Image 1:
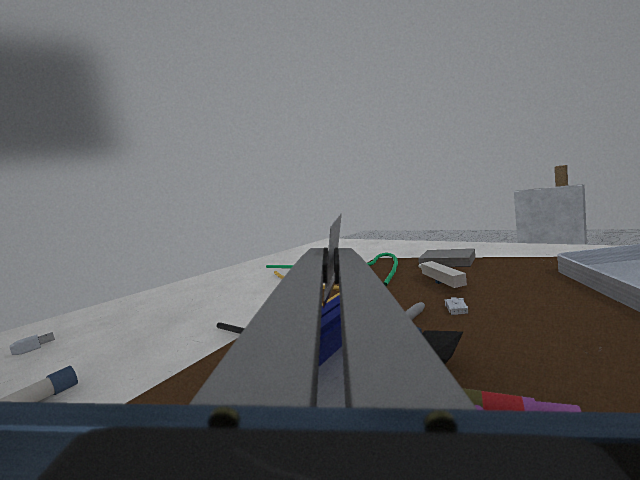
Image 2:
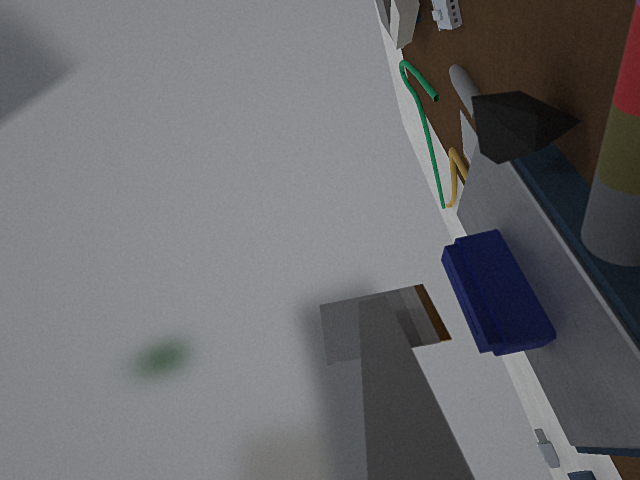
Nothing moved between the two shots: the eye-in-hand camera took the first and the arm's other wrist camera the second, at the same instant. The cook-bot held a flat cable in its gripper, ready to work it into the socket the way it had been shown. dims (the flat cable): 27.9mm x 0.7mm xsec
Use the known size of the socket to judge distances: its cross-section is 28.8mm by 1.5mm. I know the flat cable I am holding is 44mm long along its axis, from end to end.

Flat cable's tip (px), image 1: (329, 295)
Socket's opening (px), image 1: (329, 310)
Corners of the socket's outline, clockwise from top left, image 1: (313, 320), (341, 300), (343, 301), (315, 321)
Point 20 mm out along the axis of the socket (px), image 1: (331, 278)
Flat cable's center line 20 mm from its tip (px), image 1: (332, 261)
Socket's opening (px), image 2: (461, 297)
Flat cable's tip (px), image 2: (436, 309)
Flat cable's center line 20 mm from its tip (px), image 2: (383, 319)
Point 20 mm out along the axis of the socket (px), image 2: (409, 308)
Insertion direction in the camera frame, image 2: [0.97, -0.23, -0.07]
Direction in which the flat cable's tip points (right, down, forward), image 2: [0.98, -0.20, -0.02]
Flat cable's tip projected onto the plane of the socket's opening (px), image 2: (465, 303)
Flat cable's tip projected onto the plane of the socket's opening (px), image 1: (328, 313)
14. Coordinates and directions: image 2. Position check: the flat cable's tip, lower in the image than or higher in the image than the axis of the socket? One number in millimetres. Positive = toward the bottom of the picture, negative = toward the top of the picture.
2
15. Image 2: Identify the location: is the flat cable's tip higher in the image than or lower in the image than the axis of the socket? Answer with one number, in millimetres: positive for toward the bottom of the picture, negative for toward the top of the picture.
2
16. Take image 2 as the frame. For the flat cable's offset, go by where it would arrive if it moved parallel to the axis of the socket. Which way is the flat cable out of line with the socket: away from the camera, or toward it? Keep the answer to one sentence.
It is out of line toward the camera.
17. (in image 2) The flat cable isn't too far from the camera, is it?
No, it isn't.
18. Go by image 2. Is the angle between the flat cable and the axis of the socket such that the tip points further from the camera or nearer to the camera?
Further
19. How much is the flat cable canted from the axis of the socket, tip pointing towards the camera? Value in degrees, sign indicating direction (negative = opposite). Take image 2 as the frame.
-3
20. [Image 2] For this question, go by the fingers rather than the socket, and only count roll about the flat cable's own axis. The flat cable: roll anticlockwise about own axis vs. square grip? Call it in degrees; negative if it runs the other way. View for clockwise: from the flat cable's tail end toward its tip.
-12
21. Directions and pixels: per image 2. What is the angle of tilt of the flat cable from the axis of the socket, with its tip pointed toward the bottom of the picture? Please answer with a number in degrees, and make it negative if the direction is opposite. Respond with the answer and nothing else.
1
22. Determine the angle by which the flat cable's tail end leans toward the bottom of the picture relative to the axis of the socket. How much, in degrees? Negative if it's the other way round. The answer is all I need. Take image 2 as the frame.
-1
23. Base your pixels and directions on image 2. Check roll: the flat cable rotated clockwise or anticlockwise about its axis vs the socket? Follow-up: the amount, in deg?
Anticlockwise, 22°
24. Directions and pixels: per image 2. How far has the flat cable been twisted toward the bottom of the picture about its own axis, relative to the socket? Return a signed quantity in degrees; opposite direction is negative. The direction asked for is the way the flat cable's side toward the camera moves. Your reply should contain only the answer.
-22
